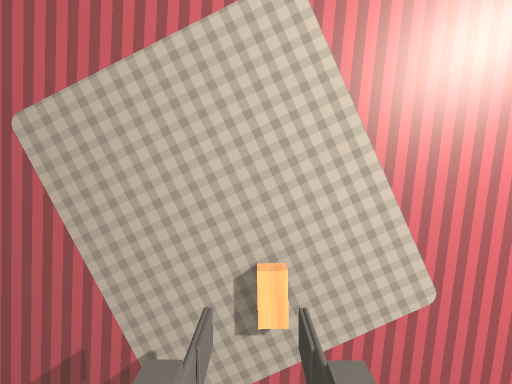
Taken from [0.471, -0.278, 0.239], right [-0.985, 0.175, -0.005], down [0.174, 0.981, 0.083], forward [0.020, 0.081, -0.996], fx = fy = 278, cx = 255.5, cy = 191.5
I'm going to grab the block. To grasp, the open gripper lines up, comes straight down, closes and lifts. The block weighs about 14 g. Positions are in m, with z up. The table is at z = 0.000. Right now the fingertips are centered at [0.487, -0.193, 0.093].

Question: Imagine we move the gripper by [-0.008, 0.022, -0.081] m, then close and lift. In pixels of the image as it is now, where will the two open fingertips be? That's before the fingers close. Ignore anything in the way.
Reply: [242, 295] and [298, 296]

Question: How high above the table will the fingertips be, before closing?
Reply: 0.012 m

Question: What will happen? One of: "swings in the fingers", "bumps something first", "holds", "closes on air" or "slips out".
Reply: holds
